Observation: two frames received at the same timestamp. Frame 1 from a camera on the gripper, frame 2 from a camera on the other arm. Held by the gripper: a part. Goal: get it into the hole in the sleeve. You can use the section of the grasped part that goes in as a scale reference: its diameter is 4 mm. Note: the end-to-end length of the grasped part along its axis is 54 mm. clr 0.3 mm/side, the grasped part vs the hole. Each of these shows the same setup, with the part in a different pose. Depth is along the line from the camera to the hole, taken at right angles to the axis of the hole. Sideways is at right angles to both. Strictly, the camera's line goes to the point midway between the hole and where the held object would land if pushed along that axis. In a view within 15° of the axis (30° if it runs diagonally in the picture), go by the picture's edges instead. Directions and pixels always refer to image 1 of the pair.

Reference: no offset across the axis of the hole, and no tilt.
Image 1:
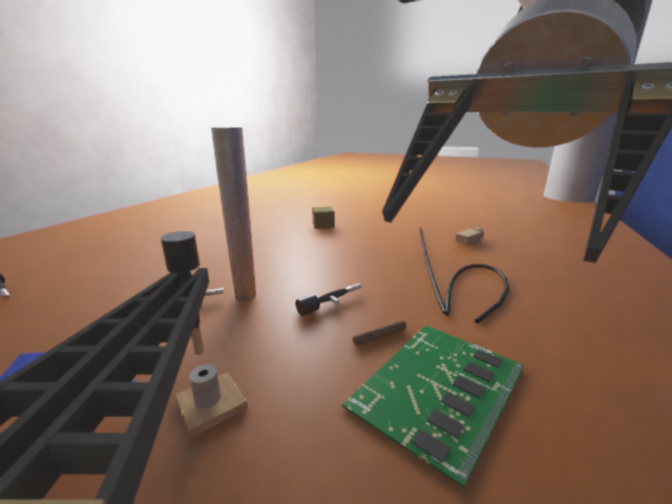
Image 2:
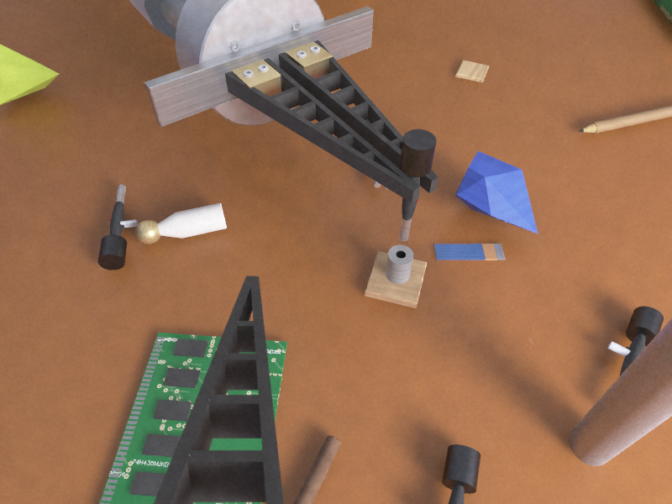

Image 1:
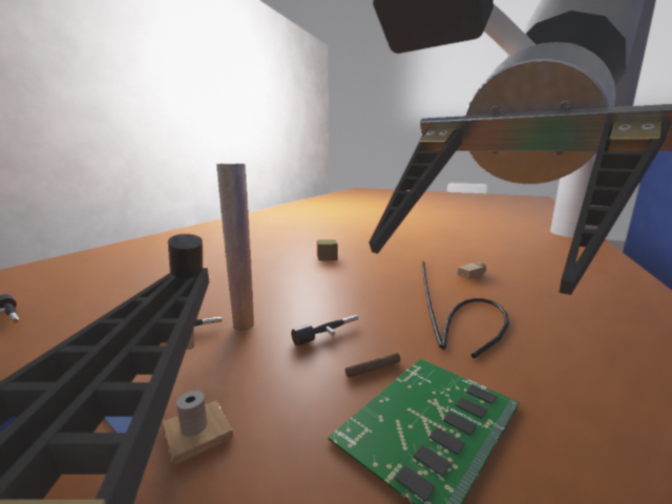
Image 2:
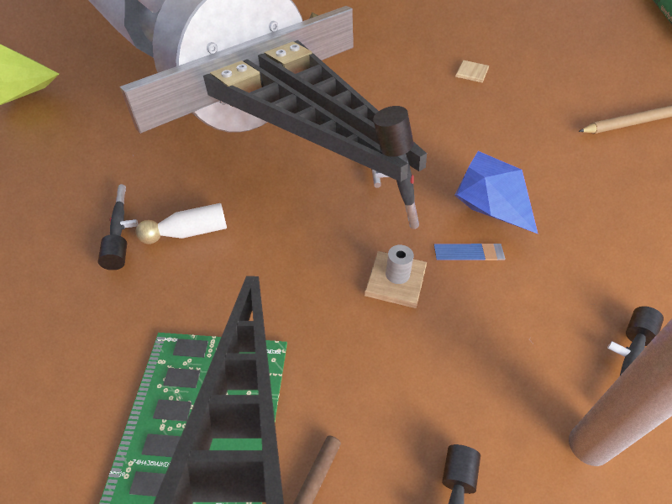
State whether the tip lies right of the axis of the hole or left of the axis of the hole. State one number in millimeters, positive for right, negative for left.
+2.6
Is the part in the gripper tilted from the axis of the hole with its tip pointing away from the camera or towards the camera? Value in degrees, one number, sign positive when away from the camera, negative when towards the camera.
+16
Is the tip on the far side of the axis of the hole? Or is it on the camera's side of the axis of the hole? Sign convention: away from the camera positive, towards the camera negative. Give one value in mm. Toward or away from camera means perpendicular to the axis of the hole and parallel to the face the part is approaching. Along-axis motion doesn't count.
+4.4
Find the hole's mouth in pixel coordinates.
(190, 399)
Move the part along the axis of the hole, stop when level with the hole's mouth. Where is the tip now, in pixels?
(195, 391)
